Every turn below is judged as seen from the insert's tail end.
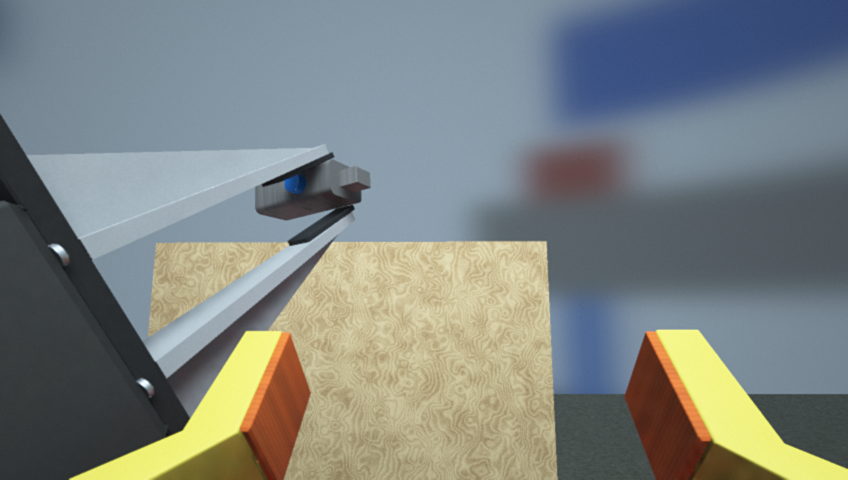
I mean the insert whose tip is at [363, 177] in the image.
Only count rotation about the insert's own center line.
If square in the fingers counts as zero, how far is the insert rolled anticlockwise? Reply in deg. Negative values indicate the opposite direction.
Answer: 32
